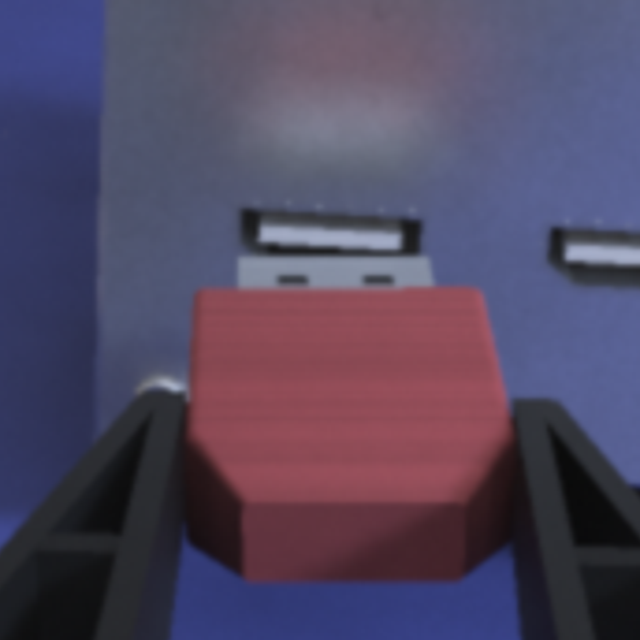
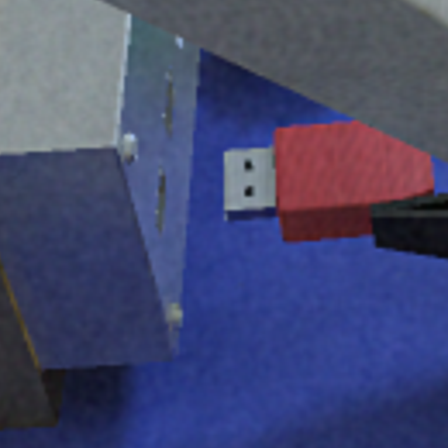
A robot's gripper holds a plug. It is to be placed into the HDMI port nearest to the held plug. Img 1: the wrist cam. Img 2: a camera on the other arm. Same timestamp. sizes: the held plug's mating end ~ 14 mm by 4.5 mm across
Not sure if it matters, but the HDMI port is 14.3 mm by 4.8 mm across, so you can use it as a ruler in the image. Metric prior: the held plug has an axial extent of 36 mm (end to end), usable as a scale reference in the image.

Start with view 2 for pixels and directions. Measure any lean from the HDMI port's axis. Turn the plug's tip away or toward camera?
away
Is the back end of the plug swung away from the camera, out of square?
Yes
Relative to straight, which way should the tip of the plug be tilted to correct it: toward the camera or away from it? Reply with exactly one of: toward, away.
away
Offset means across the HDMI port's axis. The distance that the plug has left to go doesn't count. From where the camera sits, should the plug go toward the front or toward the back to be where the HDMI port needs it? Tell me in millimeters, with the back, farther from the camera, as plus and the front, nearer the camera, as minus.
+0.8 mm
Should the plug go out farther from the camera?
Yes
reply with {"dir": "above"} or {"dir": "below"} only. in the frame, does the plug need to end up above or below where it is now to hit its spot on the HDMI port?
{"dir": "below"}
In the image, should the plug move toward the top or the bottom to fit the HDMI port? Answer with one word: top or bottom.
bottom
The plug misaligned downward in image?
No
